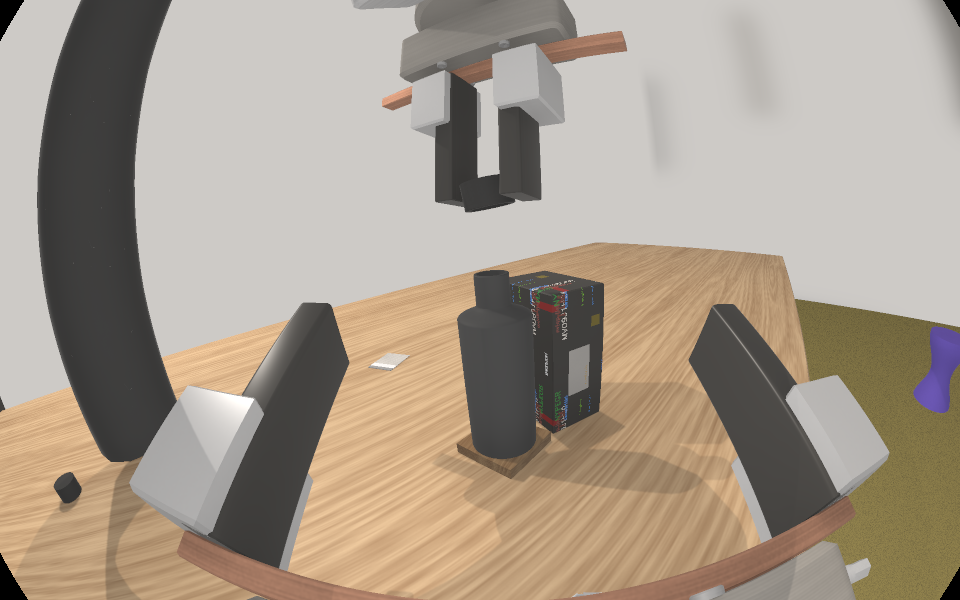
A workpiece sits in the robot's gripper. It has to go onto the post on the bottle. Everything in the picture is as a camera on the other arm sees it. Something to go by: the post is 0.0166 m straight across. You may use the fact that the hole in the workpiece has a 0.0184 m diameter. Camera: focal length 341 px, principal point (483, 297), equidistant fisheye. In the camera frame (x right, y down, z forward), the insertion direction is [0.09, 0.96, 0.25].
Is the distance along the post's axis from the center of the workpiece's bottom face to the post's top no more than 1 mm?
No

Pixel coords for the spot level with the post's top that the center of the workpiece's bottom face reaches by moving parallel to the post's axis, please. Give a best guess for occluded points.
(495, 273)

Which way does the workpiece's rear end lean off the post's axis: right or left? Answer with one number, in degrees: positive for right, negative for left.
-7

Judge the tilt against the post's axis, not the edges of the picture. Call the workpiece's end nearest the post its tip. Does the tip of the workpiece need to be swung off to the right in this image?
No.

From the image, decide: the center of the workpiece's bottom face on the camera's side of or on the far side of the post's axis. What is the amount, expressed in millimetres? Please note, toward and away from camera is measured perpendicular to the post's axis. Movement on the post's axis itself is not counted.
Can't tell exactly from this view: probably between 5 mm to the camera's side and 7 mm to the far side. I'd look again from closer, or from another side.

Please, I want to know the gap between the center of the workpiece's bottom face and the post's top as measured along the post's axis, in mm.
30 mm

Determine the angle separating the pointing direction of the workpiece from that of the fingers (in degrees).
12 deg

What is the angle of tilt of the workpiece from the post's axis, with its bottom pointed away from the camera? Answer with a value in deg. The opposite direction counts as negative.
-4

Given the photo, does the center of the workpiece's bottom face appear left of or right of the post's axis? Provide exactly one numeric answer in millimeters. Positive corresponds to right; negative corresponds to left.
2

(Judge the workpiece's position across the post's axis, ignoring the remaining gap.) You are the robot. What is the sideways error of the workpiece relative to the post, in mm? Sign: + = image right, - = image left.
+2 mm

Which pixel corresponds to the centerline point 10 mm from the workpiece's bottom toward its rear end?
(485, 185)

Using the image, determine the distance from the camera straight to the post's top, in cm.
15.8 cm

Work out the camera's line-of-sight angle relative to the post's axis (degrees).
80 deg

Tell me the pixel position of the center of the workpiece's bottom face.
(490, 207)

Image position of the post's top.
(491, 273)
